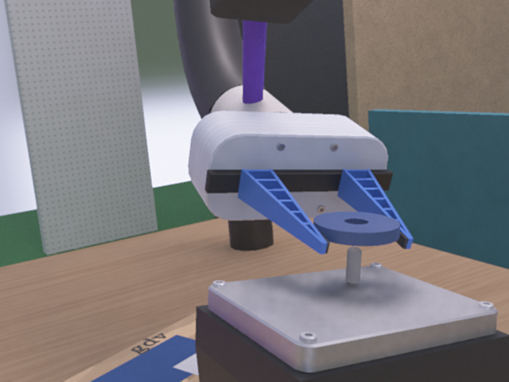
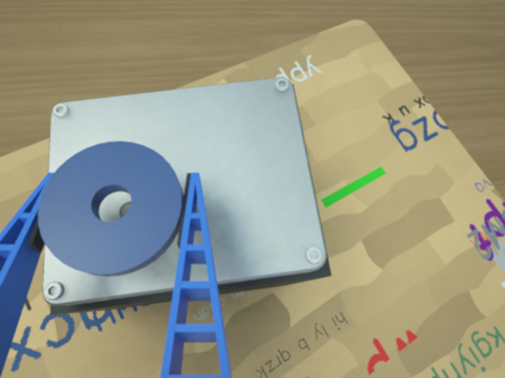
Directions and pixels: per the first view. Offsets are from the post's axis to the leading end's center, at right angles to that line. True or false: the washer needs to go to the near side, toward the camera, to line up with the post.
True
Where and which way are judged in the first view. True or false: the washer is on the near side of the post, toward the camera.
False
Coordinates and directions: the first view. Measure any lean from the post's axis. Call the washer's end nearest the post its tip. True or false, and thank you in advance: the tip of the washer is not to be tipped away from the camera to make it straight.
True
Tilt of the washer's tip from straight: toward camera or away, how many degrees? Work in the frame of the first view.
Away, 4°
